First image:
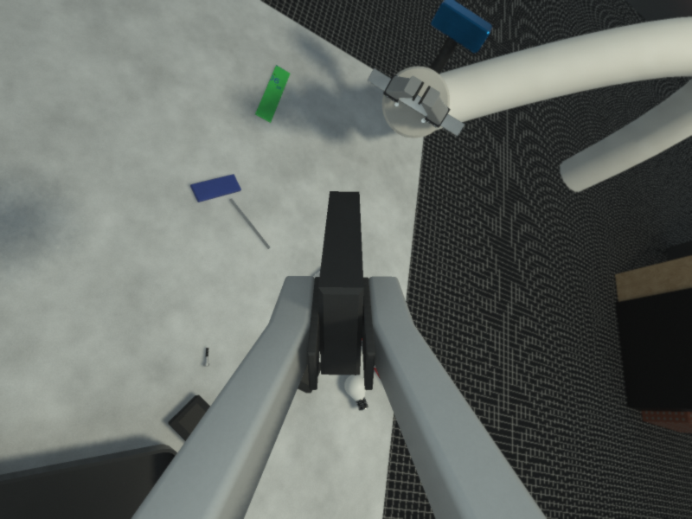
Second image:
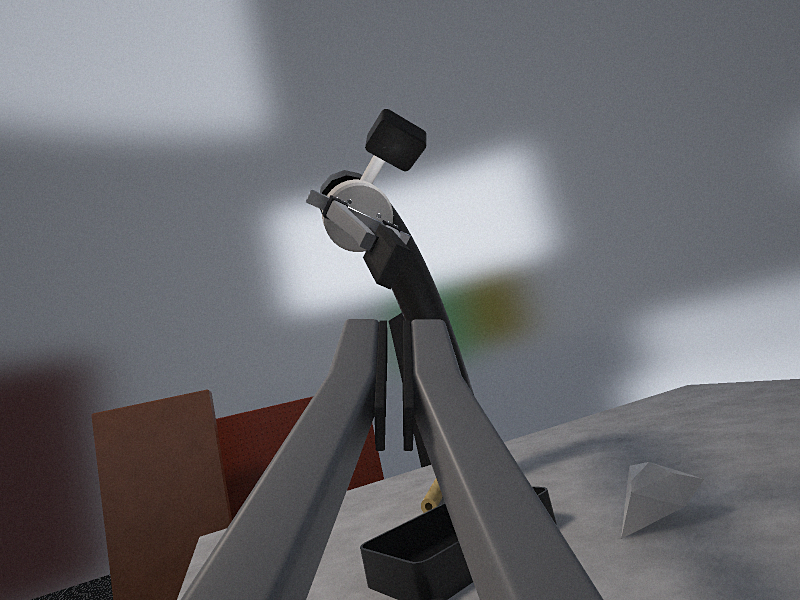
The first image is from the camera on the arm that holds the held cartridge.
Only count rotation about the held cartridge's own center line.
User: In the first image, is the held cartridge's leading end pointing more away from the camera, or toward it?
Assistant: Away
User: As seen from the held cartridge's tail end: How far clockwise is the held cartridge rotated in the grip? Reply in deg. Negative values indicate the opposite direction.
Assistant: 0.0
